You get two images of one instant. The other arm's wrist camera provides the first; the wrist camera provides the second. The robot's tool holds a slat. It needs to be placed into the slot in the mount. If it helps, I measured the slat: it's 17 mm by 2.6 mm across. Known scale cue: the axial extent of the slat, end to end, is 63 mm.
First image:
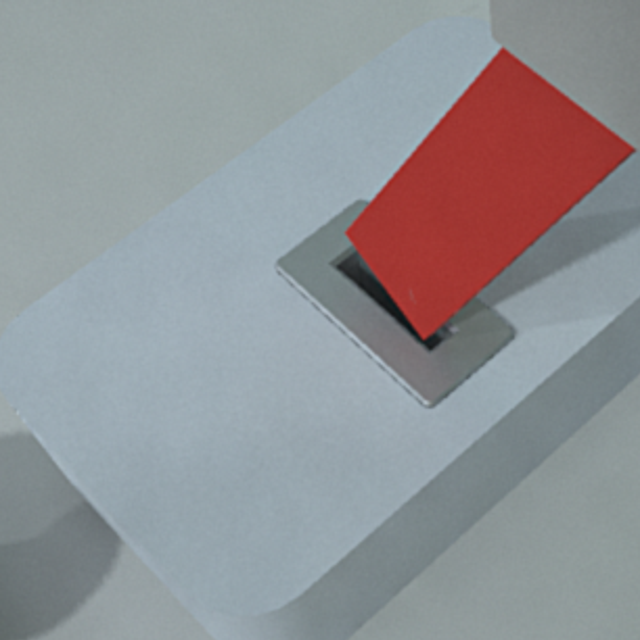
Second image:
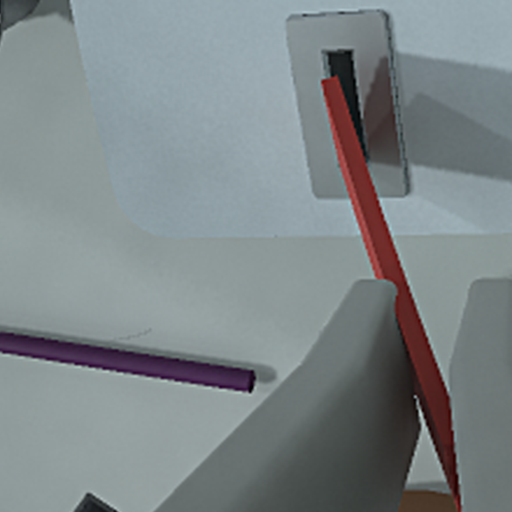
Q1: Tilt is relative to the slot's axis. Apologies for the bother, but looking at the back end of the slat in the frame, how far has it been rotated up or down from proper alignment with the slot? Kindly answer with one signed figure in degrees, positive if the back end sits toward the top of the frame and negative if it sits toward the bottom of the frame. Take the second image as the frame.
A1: -20°

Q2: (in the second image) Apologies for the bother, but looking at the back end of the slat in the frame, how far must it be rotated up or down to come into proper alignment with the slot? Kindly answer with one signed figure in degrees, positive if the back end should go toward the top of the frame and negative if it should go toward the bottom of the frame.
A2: +20°

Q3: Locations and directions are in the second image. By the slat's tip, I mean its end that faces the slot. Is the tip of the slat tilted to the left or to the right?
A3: The tip is tilted to the left.

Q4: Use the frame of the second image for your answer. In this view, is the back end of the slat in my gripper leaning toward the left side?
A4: No
